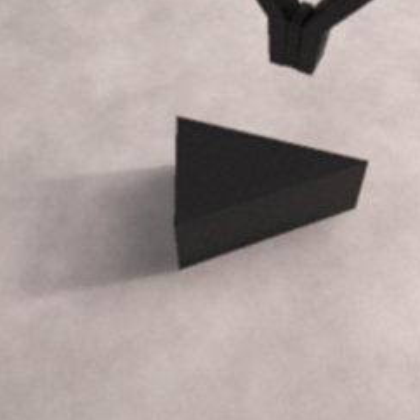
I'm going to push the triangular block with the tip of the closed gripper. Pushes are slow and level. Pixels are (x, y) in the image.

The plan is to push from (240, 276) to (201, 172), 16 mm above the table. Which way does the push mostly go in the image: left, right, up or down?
up

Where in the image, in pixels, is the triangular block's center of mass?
(238, 189)

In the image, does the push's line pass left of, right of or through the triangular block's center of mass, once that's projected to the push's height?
Left of it

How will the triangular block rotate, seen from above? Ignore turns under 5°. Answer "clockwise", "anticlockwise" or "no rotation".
clockwise
